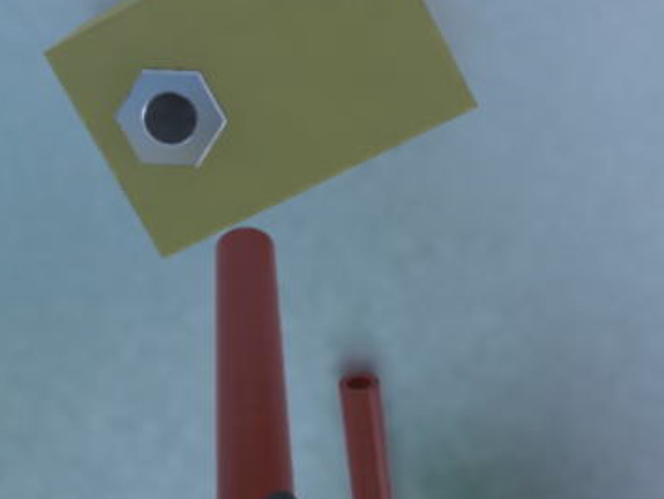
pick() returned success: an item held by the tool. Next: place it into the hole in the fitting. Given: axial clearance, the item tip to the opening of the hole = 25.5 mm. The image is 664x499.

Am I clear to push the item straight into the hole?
Not yet. Tilt the item's back end 11 deg to the left and 16 deg toward the viewer, pivoting on its tip. Move the item 15.2 mm to the left and 4.8 mm toward the viewer. Then guide it straight in.
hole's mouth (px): [170, 119]
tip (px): [245, 250]
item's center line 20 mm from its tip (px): [250, 375]
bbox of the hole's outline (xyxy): [143, 93, 196, 145]
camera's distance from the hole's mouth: 15.0 cm
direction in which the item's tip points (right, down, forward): [0.00, -0.51, 0.86]
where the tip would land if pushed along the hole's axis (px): [257, 183]
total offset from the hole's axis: 15.9 mm
